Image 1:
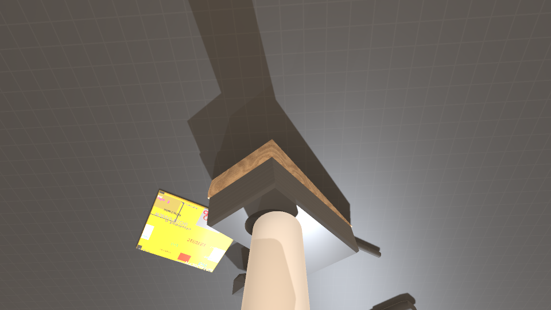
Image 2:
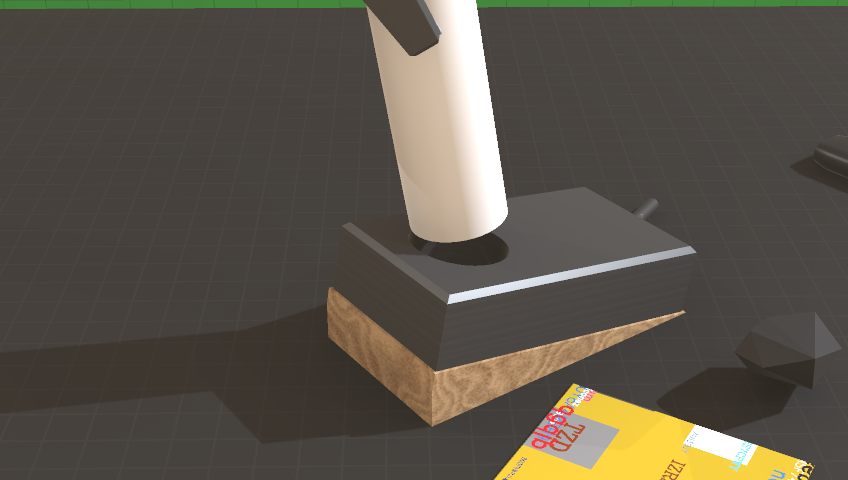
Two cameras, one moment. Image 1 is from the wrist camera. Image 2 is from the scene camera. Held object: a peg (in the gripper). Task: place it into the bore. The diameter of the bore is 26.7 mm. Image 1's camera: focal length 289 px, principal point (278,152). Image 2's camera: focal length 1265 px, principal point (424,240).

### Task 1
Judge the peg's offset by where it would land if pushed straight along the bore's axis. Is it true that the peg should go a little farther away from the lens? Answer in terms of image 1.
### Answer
Yes
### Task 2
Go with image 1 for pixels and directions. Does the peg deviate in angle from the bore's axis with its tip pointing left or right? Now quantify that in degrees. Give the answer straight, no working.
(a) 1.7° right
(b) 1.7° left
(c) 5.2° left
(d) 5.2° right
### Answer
d
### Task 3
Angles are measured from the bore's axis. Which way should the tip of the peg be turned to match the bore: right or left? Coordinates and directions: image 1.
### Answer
Left
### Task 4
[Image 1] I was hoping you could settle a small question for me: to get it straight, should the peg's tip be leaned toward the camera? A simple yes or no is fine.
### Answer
Yes
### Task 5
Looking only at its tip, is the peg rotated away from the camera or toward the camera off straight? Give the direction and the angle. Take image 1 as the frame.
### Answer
Away from the camera, 17.9°
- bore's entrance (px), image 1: (269,224)
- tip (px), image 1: (277,231)
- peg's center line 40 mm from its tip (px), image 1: (275,295)
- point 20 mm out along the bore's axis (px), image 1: (272,258)
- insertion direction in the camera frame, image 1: [-0.10, -0.65, 0.76]
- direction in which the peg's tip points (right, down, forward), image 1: [0.01, -0.39, 0.92]
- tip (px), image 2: (458,216)
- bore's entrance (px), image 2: (459,243)
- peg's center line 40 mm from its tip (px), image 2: (434,76)
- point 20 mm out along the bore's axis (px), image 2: (471,172)
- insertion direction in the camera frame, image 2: [-0.14, 0.90, 0.40]
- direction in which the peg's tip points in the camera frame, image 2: [0.16, 0.86, 0.49]
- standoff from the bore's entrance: 5.7 mm
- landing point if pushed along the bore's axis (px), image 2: (455,236)
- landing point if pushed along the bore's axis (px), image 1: (276,222)
